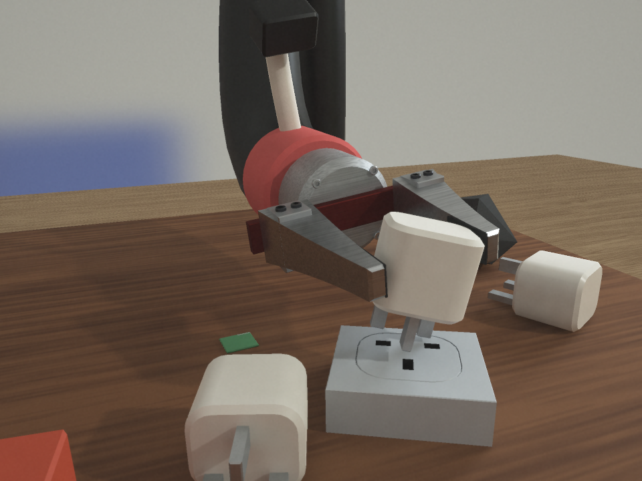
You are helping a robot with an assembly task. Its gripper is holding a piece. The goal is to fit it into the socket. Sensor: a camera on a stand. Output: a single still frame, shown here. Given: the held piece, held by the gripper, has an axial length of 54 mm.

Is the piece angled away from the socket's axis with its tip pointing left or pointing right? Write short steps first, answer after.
Tip at (402, 340)
50 mm back along its center line: (431, 233)
If it were straight, that would be at (406, 232)
The difference has a component of 24.7 px right
At about 2.44 px/mm, that's 24.7 / 2.44 = 10.1 mm
Its top leans asin(10.1 / 50) = 12° that way, so its tip points left
Answer: Left
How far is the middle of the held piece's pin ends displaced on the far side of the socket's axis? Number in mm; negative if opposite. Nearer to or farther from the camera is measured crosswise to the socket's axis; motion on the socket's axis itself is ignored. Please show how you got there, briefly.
Tip at (402, 340), socket at (407, 355)
Gap along the axis ≈ 5.4 mm
Pushed straight in, it lands at (402, 350)
Its miss has a component of 4.1 px away from the camera
Scale that way ≈ 1.15 px/mm
Offset = 4.1 / 1.15 = 3.6 mm
Answer: +3.6
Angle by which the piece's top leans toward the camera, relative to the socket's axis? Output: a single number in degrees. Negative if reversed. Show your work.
If it were straight, the piece would be seen about 61° from end-on
It's seen about 67° from end-on
Its top leans 67 - 61 = 6° away from the camera, so its tip points toward the camera
Answer: -6
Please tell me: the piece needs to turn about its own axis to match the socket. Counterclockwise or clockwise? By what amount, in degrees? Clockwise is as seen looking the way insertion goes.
7° clockwise
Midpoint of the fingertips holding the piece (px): (438, 264)
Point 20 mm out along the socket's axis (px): (409, 314)
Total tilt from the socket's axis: 13°
